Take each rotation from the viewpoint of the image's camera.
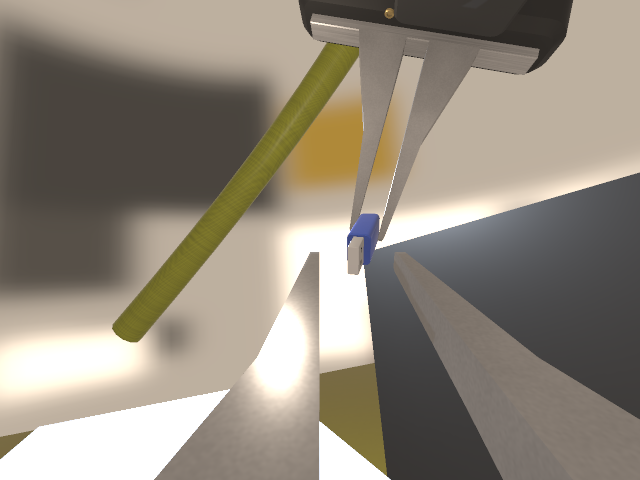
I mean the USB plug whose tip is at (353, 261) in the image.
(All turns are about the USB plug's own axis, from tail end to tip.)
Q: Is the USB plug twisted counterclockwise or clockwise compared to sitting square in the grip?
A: counterclockwise
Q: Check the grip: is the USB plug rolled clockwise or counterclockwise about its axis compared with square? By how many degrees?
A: 12.1° counterclockwise
